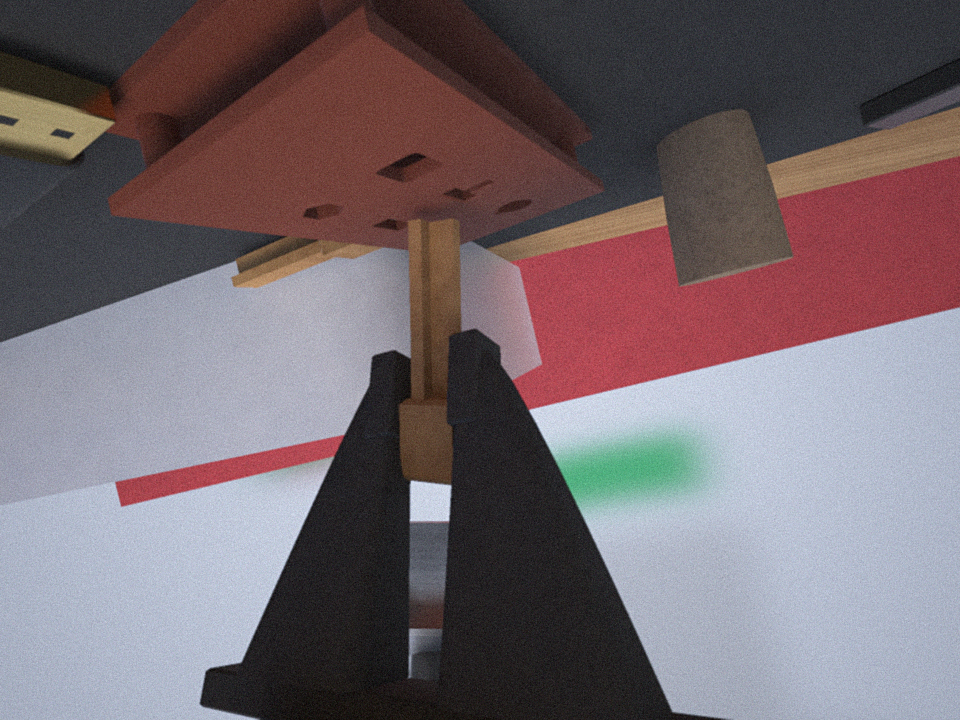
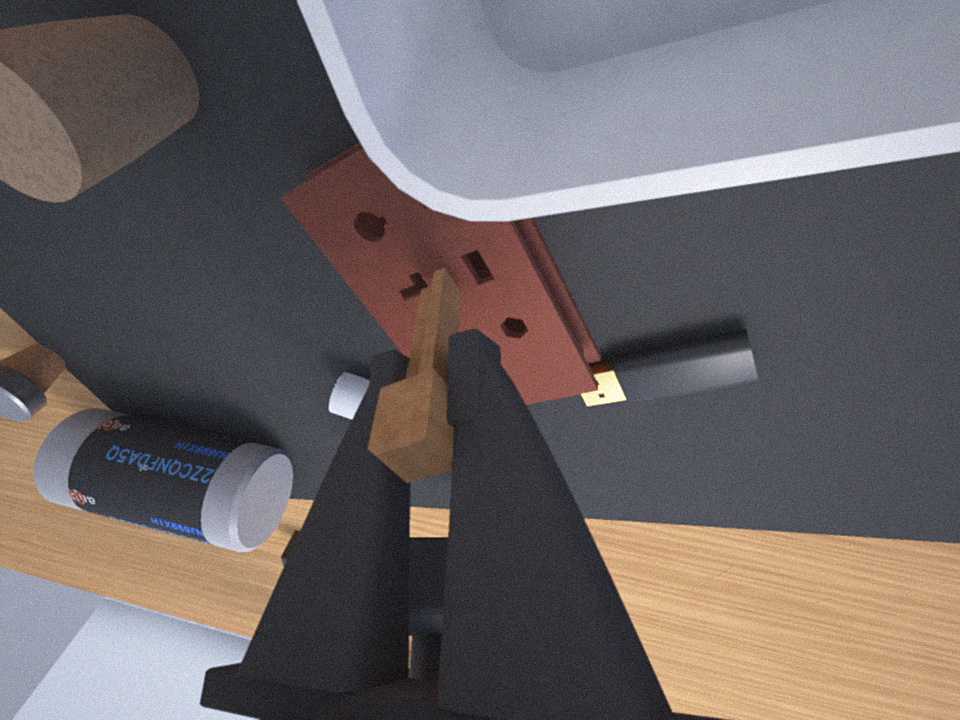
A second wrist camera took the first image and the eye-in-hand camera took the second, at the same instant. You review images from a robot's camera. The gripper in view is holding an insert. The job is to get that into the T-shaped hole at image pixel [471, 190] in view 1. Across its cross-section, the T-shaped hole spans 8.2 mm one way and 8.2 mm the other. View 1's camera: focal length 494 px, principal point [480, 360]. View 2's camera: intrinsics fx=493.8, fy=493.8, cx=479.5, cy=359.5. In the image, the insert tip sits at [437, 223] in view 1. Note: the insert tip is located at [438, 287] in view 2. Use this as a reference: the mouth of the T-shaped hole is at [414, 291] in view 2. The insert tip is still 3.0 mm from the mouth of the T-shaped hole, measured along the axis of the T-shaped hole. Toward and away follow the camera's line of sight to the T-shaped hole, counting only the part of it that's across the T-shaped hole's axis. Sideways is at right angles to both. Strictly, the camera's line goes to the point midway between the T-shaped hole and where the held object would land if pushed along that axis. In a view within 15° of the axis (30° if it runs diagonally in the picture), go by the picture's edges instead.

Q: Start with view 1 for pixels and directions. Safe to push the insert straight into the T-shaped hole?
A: No. Swing the insert's rear end 12° right, pivoting on its tip. Shift the insert 7 mm right and 4 mm to the near side. Then push it straight in.
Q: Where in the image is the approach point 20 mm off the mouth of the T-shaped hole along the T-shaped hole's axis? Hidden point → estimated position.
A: [497, 299]
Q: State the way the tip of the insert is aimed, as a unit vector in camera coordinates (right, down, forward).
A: [-0.02, -1.00, 0.00]
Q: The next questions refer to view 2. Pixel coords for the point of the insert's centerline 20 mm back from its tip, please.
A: [430, 346]
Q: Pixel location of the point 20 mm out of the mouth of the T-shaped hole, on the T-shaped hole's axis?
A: [384, 344]
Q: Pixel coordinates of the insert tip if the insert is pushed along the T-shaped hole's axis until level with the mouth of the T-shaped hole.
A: [442, 280]
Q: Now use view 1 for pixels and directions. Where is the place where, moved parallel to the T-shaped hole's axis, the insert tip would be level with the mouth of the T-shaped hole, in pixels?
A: [434, 207]
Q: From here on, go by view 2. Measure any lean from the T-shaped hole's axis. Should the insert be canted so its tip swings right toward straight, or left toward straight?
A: Right
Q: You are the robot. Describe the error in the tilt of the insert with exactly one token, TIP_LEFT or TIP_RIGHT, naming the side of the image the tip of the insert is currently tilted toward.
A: TIP_LEFT
